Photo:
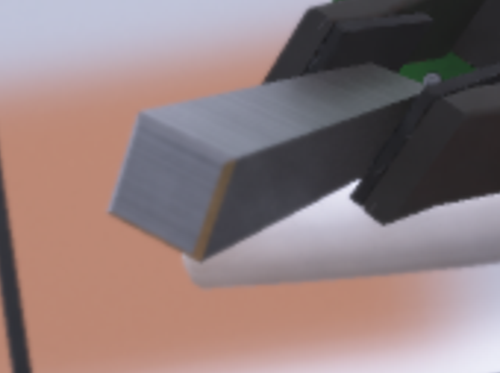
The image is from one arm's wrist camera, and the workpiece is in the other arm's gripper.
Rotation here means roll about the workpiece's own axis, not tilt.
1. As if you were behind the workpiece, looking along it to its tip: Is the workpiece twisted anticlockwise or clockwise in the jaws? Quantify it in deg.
clockwise, 13°
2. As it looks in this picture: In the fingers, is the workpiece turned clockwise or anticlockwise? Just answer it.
anticlockwise
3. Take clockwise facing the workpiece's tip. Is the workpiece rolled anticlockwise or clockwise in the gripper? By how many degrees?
anticlockwise, 13°
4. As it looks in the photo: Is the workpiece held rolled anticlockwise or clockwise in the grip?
anticlockwise
